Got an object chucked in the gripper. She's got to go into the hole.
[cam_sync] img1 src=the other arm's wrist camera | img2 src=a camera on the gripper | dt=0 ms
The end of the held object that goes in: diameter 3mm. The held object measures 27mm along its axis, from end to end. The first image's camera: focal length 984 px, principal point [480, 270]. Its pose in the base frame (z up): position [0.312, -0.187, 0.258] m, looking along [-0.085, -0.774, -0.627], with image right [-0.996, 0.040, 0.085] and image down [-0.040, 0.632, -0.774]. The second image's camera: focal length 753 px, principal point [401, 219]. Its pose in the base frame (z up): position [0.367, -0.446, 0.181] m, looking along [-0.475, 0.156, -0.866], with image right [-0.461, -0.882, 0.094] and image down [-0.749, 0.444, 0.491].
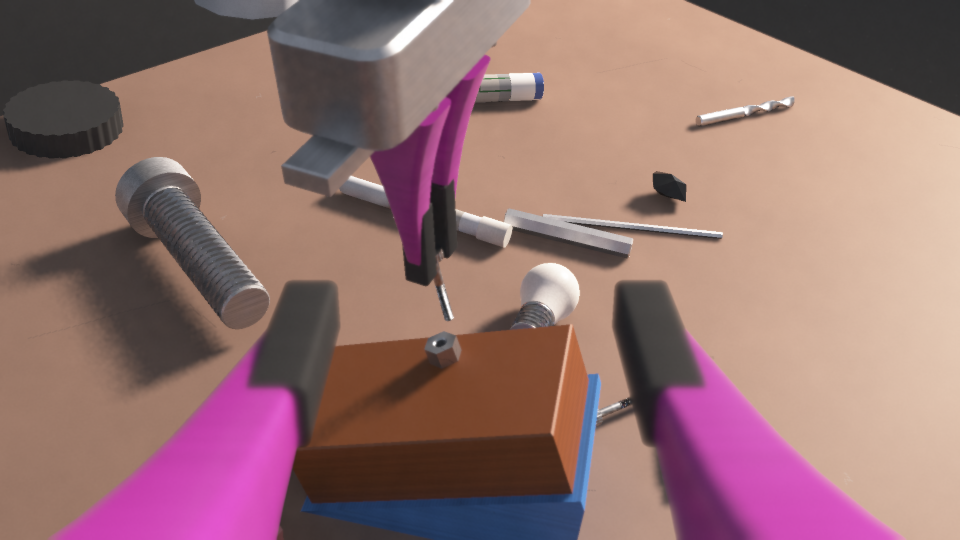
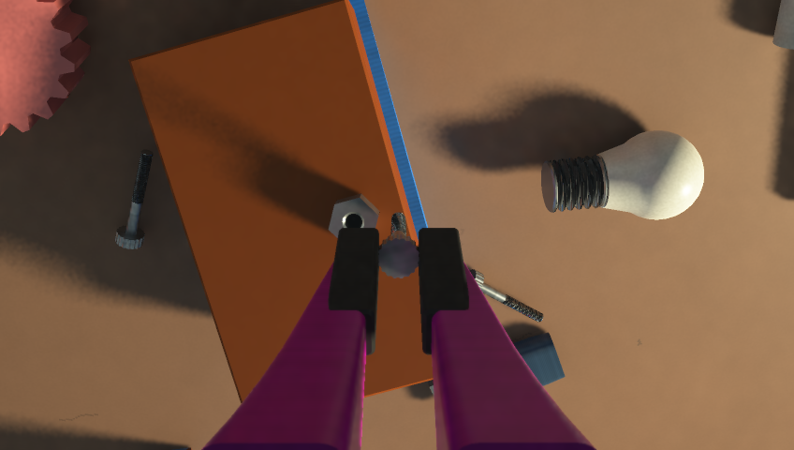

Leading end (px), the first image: [449, 318]
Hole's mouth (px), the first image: [440, 342]
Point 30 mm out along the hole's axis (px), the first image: [410, 266]
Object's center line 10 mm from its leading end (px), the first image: [442, 294]
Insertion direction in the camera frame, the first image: [0.27, 0.79, 0.55]
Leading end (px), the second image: [398, 218]
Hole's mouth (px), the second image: [353, 222]
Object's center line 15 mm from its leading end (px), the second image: [398, 238]
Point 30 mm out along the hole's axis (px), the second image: [341, 252]
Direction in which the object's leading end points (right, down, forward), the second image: [0.00, -0.25, 0.97]
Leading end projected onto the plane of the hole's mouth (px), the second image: [398, 217]
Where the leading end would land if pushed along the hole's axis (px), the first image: [450, 322]
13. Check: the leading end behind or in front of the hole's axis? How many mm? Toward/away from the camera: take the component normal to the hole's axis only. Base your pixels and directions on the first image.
8 mm behind
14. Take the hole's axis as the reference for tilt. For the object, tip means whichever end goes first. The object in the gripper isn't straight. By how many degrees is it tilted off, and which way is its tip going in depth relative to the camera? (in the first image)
3.1°, tip away from the camera
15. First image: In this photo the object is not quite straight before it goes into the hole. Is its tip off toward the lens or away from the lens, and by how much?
Away from the lens, 3.1°
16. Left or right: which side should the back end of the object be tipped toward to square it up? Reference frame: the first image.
Left
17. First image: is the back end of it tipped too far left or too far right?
right
